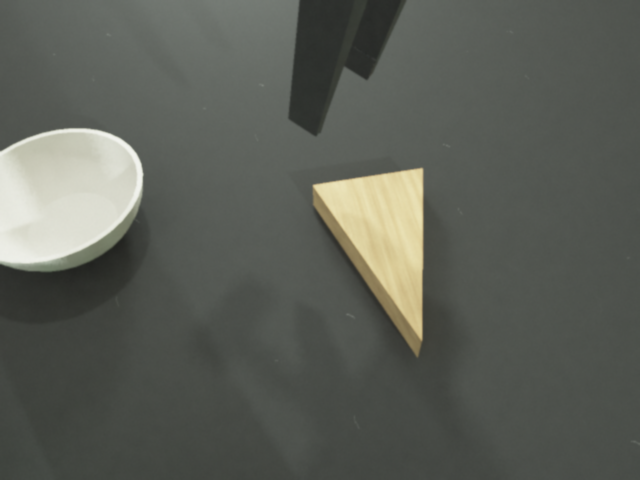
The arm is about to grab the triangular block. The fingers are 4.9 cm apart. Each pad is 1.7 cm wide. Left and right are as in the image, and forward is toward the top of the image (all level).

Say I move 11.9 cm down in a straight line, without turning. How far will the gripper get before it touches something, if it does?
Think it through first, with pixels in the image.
Path of the gripper's tip: (331, 97) to (332, 231)
Height above the table: 11.0 cm to -0.9 cm
After 8.7 cm, a finger hits the triangular block at (361, 185).
Answer: About 8.7 cm
